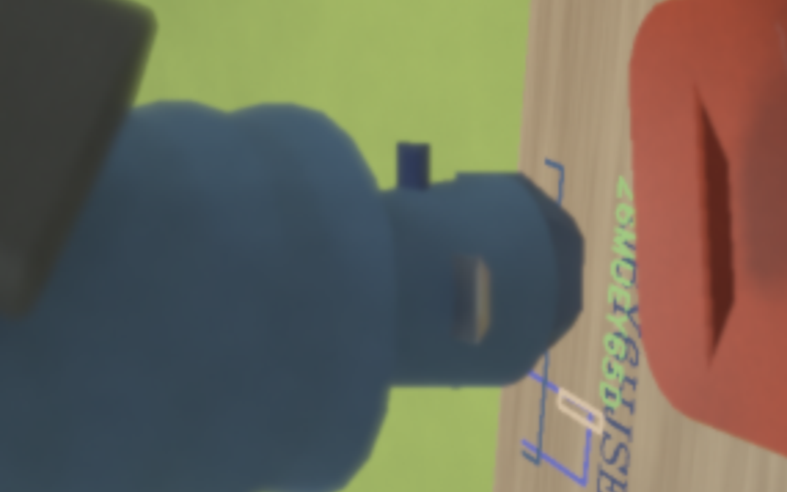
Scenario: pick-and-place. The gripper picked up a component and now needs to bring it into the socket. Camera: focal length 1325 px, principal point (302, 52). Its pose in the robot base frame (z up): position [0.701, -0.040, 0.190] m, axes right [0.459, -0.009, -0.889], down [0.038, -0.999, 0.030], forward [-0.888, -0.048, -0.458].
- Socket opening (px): (716, 228)
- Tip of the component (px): (578, 273)
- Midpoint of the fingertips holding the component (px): (61, 288)
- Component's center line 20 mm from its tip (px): (370, 288)
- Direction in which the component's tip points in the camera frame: [0.80, 0.05, 0.59]
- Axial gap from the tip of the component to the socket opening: 12.2 mm
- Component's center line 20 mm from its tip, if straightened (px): (319, 291)
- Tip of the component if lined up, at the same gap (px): (572, 237)
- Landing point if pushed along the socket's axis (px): (722, 262)
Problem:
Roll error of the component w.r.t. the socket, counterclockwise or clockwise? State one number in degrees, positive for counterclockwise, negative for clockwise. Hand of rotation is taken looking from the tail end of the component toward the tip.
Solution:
-1
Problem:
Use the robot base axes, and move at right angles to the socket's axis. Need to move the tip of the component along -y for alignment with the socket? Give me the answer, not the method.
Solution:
No
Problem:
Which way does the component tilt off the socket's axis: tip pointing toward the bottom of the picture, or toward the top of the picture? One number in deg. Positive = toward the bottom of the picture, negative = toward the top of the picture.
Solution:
0
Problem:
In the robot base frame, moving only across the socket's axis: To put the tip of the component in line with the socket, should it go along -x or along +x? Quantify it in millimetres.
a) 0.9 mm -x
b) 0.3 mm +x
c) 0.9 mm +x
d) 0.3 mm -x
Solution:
a
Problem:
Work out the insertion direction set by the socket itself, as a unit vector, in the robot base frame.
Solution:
[0.21, 0.00, -0.98]
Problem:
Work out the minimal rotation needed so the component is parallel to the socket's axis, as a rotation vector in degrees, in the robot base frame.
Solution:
[5, -21, 1]
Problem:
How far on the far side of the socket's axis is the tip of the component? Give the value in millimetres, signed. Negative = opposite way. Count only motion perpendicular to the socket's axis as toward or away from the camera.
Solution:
-0.4
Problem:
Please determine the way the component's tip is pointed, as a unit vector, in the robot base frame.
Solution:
[-0.16, -0.08, -0.98]
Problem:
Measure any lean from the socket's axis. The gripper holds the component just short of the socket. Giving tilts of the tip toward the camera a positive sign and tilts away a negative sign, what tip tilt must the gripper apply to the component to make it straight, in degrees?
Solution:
+22°
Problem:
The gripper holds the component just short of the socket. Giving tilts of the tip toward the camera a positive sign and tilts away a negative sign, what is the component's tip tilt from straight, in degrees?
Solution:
-22°
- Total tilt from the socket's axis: 22°
